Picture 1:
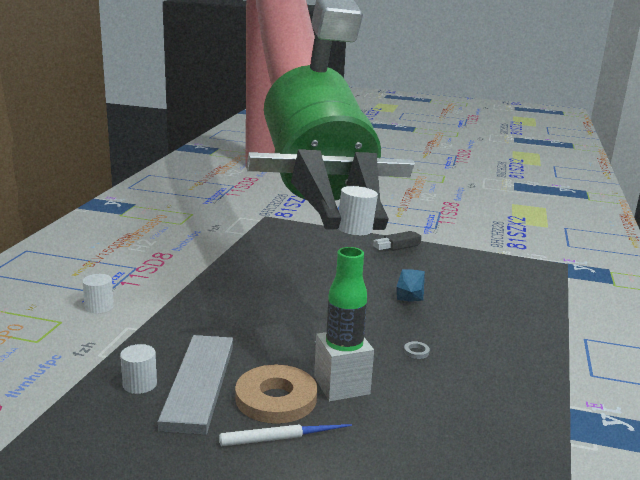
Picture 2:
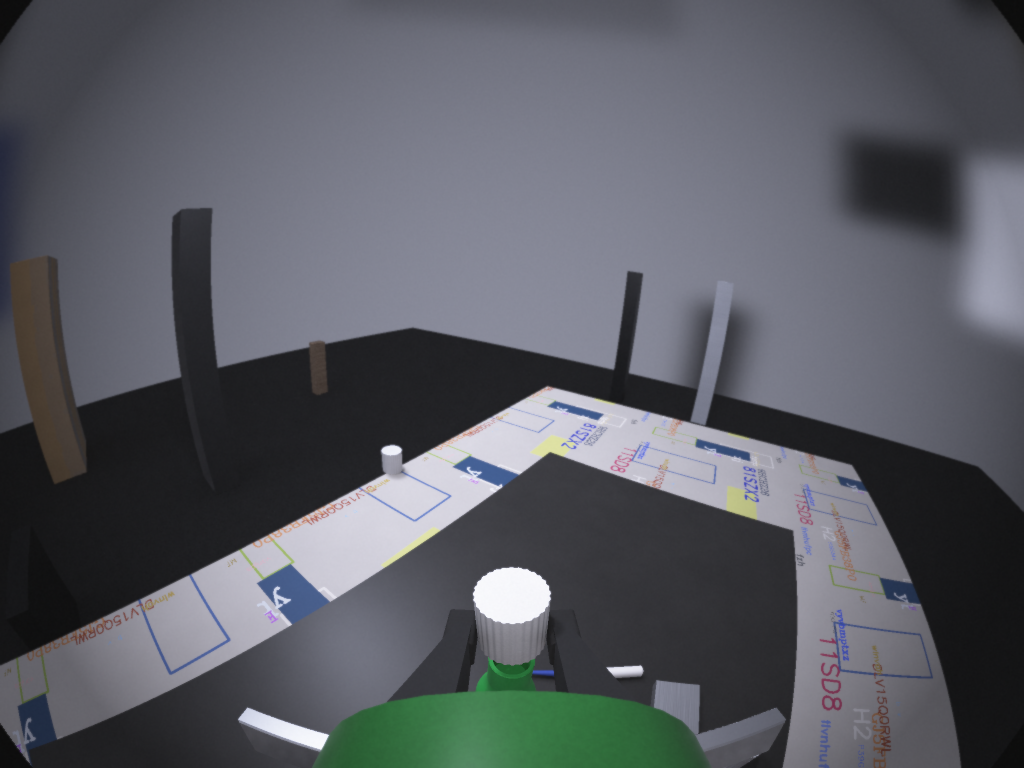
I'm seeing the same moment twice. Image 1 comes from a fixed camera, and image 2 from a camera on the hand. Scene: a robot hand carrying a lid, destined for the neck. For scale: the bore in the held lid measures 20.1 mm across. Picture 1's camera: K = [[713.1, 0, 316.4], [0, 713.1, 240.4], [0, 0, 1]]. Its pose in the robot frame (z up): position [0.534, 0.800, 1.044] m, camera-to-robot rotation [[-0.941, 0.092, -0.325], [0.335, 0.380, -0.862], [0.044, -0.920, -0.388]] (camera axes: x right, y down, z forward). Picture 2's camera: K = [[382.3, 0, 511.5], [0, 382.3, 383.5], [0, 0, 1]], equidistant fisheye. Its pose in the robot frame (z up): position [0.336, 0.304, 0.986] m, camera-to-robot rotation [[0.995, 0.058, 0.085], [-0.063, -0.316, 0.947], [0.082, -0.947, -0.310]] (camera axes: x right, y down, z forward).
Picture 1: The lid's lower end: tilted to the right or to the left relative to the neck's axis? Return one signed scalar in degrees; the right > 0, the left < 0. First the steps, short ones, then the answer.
Lower end at (354, 228)
20 mm back along its center line: (358, 201)
If it were straight, that would be at (356, 201)
The difference has a component of 2.2 px to the right
At about 1.49 px/mm, that's 2.2 / 1.49 = 1.5 mm
Its upper end leans asin(1.5 / 20) = 4° that way, so its lower end points to the left
=> -4
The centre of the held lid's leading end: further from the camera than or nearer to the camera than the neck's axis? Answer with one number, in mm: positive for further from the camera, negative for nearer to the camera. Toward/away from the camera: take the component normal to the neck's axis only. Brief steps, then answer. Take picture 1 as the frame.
Picture 1: lower end at (354, 228), neck at (350, 252)
Picture 2: lower end at (512, 637), neck at (512, 659)
Let g be the gap along the axis, d the offset away from picture 1's camera, and s the offset to the right in picture 1
s ≈ 1.2 mm
In picture 1 it looks 16.0 mm out along the axis: 0.92 g + 0.4 d = 16.0
In picture 2 it looks 8.1 mm out along the axis: 0.51 g - 0.84 d + 0.18 s = 8.1
Solving: g = 17.0 mm, d = 0.9 mm
=> 0.9
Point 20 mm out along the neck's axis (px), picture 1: (352, 225)
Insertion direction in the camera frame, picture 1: [-0.04, 0.92, 0.39]
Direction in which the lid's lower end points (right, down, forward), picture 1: [-0.12, 0.93, 0.36]
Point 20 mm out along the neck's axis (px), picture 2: (516, 632)
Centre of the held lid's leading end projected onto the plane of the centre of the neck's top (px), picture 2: (508, 660)
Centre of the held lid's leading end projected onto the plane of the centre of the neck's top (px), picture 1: (352, 251)
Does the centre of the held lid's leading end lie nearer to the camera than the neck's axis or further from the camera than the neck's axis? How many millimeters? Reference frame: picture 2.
0.7 mm nearer
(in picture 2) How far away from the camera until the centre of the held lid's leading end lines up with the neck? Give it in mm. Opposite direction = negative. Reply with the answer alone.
0.7
